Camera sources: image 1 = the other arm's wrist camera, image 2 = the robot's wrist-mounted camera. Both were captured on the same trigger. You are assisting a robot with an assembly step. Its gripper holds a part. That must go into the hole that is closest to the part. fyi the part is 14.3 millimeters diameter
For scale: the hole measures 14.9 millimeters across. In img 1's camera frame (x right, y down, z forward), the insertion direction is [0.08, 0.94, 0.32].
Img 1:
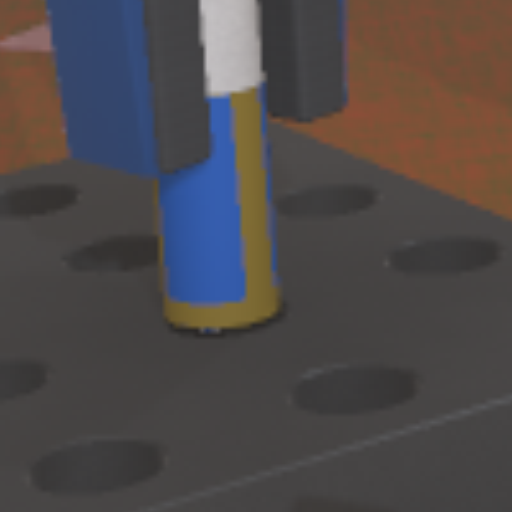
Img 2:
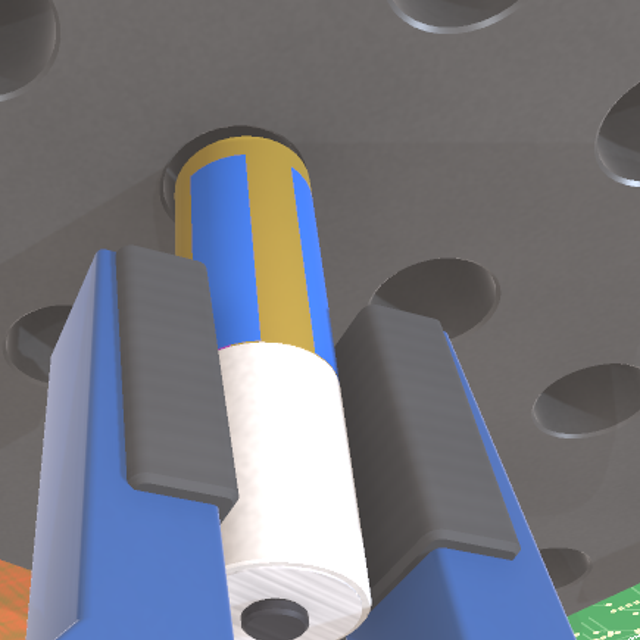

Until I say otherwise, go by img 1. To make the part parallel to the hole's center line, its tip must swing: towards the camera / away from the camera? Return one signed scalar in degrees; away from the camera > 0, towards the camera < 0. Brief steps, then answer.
If it were straight, the part would be seen about 70° from end-on
It's seen about 73° from end-on
Its rear end leans 73 - 70 = 3° away from the camera, so its tip points towards the camera
=> +3
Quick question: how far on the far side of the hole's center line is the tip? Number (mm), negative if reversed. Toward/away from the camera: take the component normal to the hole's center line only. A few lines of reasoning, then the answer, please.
Img 1: tip at (222, 313), hole at (226, 314)
Img 2: tip at (241, 189), hole at (232, 185)
Let g be the gap along the axis, d the offset away from img 1's camera, and s the offset to the right in img 1
s ≈ -0.5 mm
In img 1 it looks 0.2 mm out along the axis: 0.94 g + 0.34 d = 0.2
In img 2 it looks 0.9 mm across the axis (right is positive): -0.95 d - 0.3 s = 0.9
Solving: g = 0.5 mm, d = -0.8 mm
=> -0.8
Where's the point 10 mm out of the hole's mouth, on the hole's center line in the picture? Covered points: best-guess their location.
(218, 238)
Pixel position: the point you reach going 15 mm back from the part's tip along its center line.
(212, 195)
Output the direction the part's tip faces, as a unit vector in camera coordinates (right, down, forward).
[0.06, 0.96, 0.27]
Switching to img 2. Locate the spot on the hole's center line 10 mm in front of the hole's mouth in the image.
(242, 248)
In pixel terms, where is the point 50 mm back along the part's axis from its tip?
(274, 612)
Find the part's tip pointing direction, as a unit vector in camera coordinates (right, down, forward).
[0.05, -0.74, 0.67]
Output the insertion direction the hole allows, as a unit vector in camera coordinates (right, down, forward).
[0.00, -0.74, 0.67]
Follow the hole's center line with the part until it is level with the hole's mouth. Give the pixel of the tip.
(241, 186)
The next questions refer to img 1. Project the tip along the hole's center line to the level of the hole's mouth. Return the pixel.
(222, 316)
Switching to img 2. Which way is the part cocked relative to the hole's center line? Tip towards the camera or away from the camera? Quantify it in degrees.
Away, 1 degree
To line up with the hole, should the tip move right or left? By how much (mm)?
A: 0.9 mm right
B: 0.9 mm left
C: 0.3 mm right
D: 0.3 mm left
B
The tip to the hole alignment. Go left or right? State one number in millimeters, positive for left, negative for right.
+0.9
